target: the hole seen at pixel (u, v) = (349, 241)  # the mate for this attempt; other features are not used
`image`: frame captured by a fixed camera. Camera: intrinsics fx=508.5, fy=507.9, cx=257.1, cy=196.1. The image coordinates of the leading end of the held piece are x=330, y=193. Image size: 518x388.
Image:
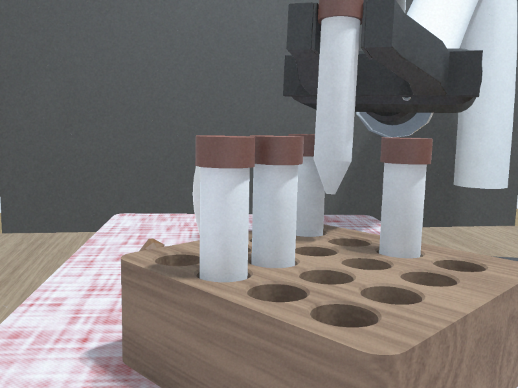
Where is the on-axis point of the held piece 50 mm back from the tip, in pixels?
x=338, y=59
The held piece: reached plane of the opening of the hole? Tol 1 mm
No
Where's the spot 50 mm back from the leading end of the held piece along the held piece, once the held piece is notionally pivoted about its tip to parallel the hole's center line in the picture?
x=336, y=58
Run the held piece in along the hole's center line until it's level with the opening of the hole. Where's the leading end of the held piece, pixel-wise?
x=328, y=241
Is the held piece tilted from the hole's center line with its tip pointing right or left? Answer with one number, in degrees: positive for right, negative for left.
-1
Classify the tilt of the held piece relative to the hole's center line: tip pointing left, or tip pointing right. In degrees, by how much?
Left, 1°
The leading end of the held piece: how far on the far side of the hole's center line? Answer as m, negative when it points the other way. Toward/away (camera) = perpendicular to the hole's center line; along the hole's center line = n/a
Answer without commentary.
-0.002
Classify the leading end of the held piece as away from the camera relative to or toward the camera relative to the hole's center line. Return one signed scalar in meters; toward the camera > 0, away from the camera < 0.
0.002
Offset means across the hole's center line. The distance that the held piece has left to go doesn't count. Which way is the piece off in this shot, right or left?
It's off to the left.
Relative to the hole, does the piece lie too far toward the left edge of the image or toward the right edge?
It lies too far toward the left edge.
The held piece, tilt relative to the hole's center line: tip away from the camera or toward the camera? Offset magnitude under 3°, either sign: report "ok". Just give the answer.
Toward
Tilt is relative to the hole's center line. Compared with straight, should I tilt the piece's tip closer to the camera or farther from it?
Farther from the camera.
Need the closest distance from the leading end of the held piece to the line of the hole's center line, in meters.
0.008 m
